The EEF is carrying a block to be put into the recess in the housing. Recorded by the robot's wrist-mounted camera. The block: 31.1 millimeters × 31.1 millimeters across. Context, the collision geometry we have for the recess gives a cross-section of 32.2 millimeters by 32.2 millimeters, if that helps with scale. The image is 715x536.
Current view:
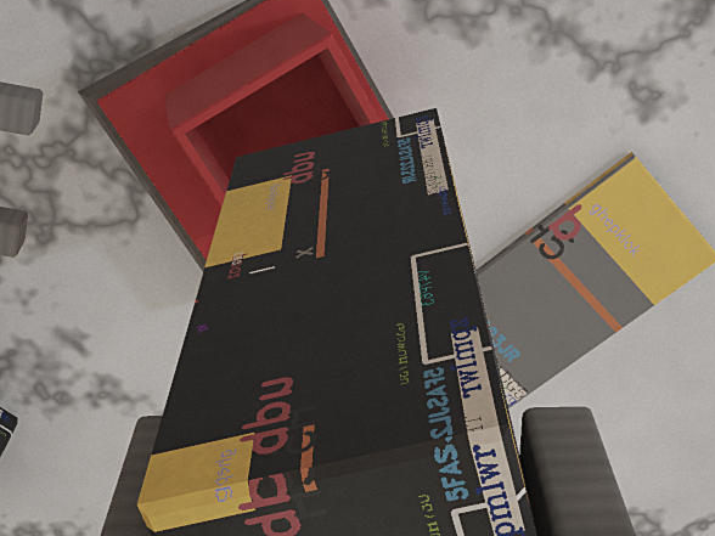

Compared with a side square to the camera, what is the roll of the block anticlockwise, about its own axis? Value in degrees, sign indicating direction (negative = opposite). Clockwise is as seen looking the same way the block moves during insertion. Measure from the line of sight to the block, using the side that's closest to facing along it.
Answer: 14
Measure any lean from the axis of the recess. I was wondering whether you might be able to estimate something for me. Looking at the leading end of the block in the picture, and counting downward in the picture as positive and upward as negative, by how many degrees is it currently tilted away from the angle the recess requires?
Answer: -8°
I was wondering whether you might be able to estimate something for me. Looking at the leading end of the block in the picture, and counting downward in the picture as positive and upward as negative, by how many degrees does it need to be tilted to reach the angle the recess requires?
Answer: +8°
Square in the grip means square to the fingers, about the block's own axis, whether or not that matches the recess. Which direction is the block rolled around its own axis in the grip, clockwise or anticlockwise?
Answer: Anticlockwise
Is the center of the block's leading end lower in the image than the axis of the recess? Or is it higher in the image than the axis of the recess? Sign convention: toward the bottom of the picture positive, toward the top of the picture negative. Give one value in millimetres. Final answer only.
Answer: -1.6
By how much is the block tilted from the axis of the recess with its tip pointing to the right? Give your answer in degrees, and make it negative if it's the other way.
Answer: 12
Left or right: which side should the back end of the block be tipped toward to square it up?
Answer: Right
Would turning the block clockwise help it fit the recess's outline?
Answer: No.
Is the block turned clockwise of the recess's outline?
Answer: Yes.
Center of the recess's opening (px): (298, 158)
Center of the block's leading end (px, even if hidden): (361, 219)
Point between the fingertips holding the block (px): (365, 440)
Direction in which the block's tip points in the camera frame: [-0.02, -0.41, 0.91]
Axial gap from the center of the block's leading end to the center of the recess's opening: 43.7 mm
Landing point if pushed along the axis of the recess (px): (312, 149)
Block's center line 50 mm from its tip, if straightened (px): (465, 367)
